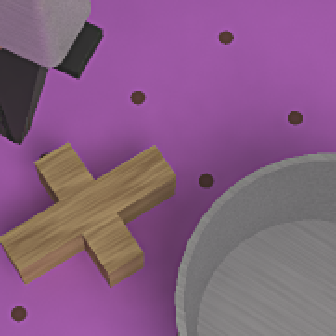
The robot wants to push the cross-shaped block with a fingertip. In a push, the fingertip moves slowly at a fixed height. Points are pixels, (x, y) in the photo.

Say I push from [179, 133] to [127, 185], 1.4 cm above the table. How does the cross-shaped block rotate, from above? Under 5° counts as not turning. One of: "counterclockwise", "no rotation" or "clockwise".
no rotation
